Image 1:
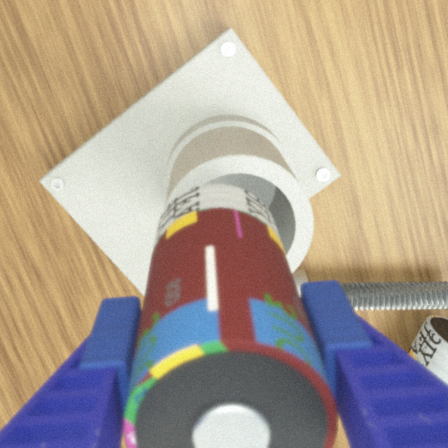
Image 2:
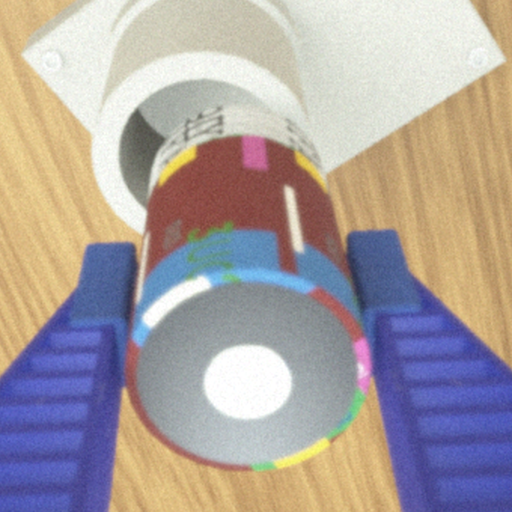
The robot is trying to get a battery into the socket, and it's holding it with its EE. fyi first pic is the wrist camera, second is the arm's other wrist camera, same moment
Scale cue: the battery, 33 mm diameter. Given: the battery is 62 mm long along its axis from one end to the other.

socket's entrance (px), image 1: (238, 228)
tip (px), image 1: (215, 240)
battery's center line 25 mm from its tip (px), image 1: (220, 294)
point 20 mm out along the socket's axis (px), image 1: (244, 260)
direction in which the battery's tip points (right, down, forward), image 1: [-0.01, -0.31, 0.95]
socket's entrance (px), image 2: (202, 157)
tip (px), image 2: (237, 186)
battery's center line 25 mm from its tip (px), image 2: (241, 248)
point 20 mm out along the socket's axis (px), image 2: (201, 207)
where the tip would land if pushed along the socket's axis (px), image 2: (236, 162)
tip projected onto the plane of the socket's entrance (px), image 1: (214, 225)

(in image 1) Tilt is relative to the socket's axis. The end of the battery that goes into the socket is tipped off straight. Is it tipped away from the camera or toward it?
toward

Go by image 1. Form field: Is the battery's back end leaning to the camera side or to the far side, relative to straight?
The back end leans 3° to the far side.

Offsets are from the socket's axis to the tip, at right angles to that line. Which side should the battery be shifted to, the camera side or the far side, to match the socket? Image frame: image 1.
The far side, 2 mm.

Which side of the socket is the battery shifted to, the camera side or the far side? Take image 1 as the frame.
The camera side, 2 mm.

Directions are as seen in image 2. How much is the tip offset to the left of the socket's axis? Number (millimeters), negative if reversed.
-7

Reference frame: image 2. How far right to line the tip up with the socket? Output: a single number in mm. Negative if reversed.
-7
